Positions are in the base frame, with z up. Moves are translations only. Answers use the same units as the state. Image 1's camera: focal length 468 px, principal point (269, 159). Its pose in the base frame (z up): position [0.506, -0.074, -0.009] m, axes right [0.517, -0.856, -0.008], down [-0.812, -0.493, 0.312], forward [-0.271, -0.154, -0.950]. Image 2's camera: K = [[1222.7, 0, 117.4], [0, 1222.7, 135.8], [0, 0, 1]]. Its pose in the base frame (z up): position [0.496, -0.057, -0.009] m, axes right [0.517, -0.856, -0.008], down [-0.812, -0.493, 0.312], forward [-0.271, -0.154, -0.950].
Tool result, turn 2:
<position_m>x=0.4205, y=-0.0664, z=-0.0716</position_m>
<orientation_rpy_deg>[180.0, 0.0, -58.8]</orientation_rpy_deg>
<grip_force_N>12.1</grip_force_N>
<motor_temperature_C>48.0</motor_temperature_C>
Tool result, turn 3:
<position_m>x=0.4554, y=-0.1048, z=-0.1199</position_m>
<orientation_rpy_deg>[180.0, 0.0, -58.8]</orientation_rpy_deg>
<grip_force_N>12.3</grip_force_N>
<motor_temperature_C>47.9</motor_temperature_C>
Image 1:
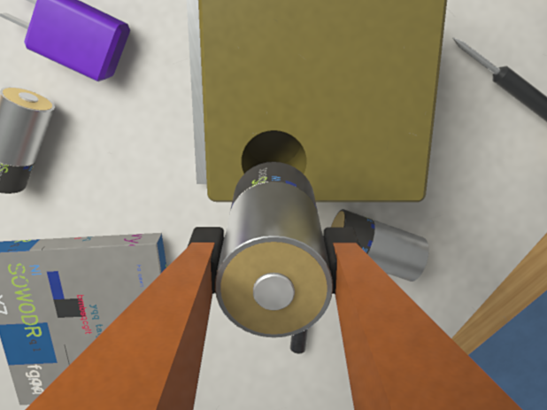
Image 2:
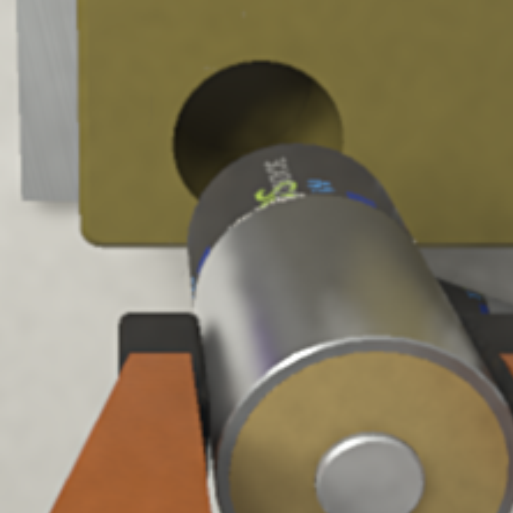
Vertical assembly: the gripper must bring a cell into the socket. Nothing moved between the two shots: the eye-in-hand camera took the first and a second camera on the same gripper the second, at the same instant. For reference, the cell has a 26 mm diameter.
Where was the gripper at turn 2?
x=0.4205, y=-0.0664, z=-0.0716
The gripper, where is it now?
x=0.4554, y=-0.1048, z=-0.1199
